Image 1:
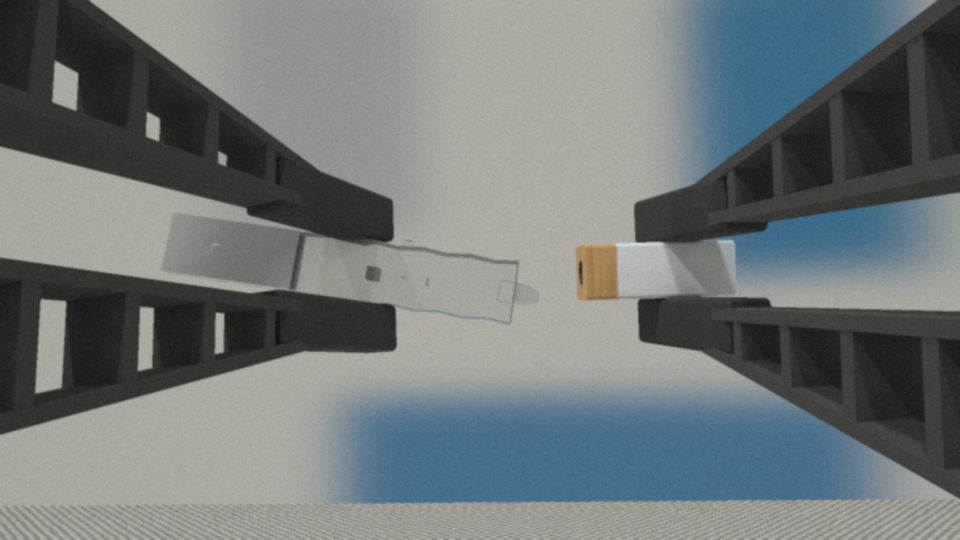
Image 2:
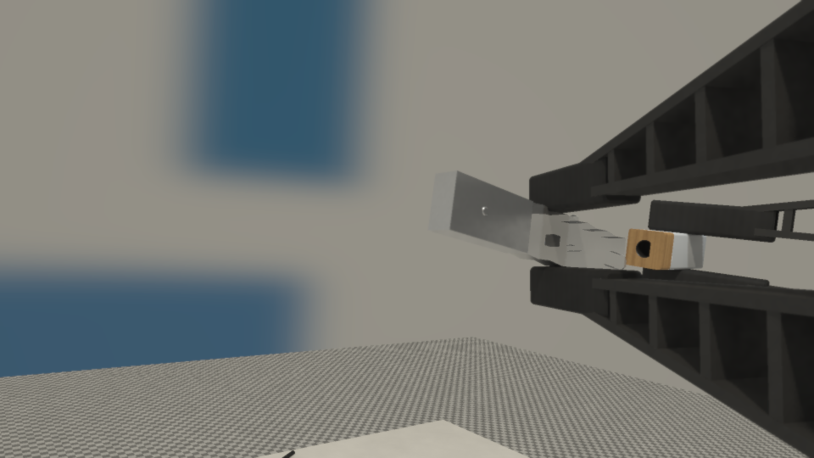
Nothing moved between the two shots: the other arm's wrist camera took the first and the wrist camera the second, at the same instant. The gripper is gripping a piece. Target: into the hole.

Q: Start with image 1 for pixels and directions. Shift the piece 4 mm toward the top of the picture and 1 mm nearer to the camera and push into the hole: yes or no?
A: No. Swing the piece's back end 10 degrees toward the bottom of the picture, pivoting on its leading end. Turn it 8 degrees clockwise, as seen from its back end. Then make that move, and push it straight in.
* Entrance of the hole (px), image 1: (581, 273)
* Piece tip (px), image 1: (538, 296)
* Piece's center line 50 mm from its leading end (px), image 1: (284, 260)
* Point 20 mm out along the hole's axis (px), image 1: (478, 276)
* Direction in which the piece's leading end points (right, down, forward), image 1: [0.99, 0.14, 0.01]
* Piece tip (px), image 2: (624, 263)
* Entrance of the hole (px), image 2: (644, 248)
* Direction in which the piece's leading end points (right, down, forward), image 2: [0.74, 0.21, 0.65]
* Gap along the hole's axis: 8 mm
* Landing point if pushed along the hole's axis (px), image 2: (639, 263)
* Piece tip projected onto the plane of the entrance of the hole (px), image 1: (580, 295)
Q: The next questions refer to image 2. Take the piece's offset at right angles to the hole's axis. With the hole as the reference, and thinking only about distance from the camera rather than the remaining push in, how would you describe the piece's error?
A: Further from the camera than the target
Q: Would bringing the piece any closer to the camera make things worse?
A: No
